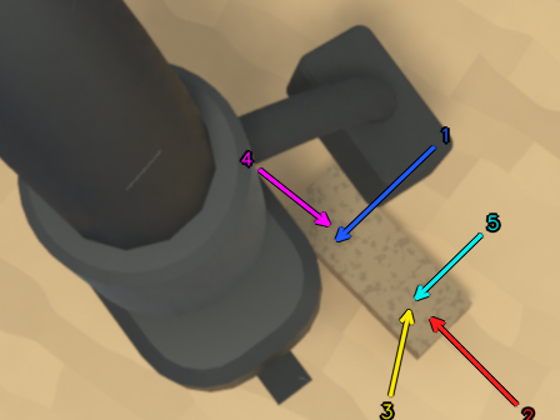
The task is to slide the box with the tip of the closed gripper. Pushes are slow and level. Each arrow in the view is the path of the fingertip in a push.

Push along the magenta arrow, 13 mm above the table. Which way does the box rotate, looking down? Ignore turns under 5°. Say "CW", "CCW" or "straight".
straight
